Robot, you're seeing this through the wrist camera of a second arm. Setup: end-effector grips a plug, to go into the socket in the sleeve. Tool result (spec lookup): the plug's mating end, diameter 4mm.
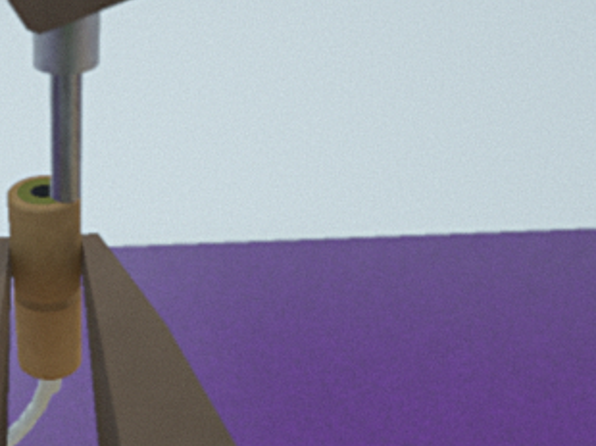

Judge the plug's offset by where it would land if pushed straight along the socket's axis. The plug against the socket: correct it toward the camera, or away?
away
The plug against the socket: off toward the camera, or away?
toward the camera
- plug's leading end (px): [66, 198]
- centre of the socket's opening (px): [43, 191]
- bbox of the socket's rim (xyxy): [30, 184, 57, 198]
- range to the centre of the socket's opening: 12.4 cm
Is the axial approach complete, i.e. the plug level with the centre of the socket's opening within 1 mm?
no
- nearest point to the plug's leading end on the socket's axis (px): [41, 121]
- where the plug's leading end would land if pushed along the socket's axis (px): [67, 276]
